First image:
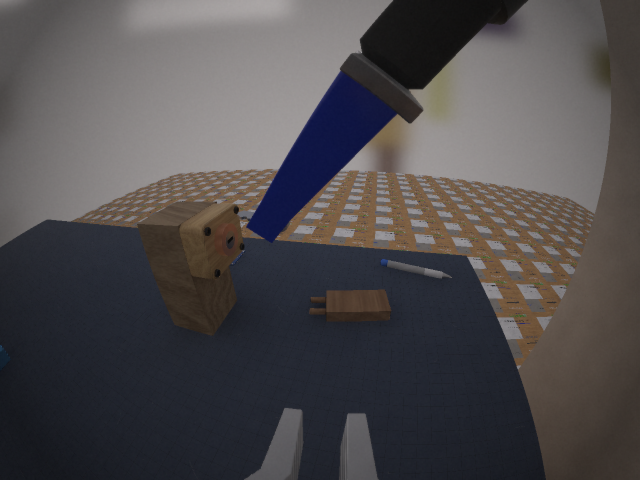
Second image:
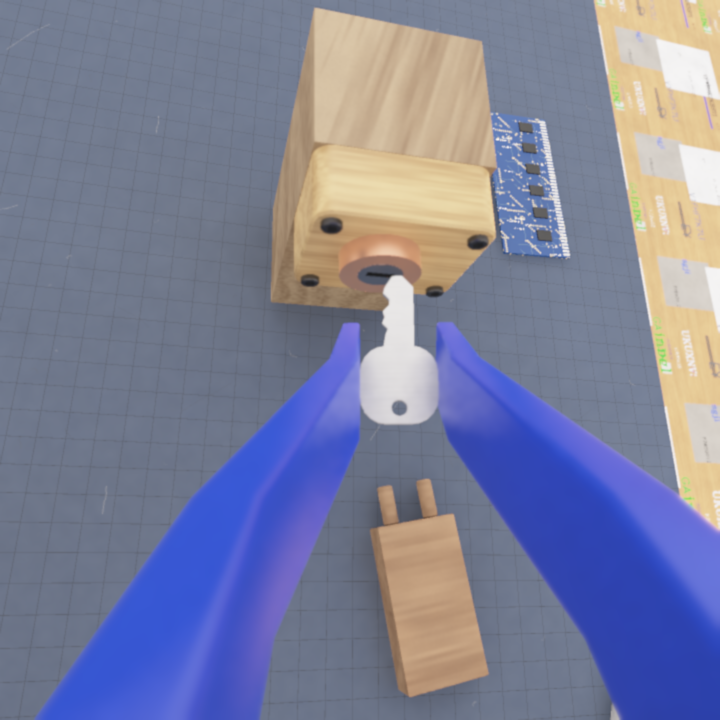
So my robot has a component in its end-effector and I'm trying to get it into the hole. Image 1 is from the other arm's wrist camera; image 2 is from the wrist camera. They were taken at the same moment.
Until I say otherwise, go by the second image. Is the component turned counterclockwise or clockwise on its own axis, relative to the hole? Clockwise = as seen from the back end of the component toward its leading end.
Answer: counterclockwise

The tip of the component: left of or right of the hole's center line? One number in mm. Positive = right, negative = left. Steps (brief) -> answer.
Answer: Leading end at x=396, y=277, hole at x=380, y=275
Gap along the axis ≈ 12.0 mm
Pushed straight in, it lands at x=394, y=237
Its miss has a component of 16.1 px right
Scale that way ≈ 3.49 px/mm
Offset = 16.1 / 3.49 = 4.6 mm
Final answer: 4.6

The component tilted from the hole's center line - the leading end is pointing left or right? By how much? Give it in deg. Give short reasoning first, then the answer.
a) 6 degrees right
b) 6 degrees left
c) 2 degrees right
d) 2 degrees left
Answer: Leading end at x=396, y=277
30 mm back along its center line: x=398, y=391
If it were straight, that would be at x=402, y=387
The difference has a component of 3.6 px left
At about 4.02 px/mm, that's 3.6 / 4.02 = 0.9 mm
Its back end leans asin(0.9 / 30) = 2° that way, so its leading end points right
Final answer: c

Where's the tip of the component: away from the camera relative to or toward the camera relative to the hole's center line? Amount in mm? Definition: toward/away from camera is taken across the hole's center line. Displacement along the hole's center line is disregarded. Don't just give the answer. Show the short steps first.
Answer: The second image: leading end at x=396, y=277, hole at x=380, y=275
The first image: leading end at x=238, y=214, hole at x=230, y=239
Let g be the gap along the axis, d the offset away from the second image's camera, and s the offset to the right in the second image
s ≈ 4.6 mm
In the second image it looks 0.9 mm out along the axis: 0.89 g + 0.45 d - 0.01 s = 0.9
In the first image it looks -18.5 mm across the axis (down is positive): 0.69 d - 0.73 s = -18.5
Solving: g = 12.2 mm, d = -21.9 mm
Final answer: toward, 21.9 mm

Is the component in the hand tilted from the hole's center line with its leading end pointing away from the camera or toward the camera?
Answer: toward
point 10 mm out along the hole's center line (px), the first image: x=241, y=240
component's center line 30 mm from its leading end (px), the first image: x=277, y=221
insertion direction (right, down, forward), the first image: [-0.98, -0.07, 0.18]
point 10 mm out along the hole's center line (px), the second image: x=381, y=305
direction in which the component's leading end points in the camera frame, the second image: [0.00, -0.98, 0.18]
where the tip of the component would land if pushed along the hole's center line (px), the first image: x=224, y=213
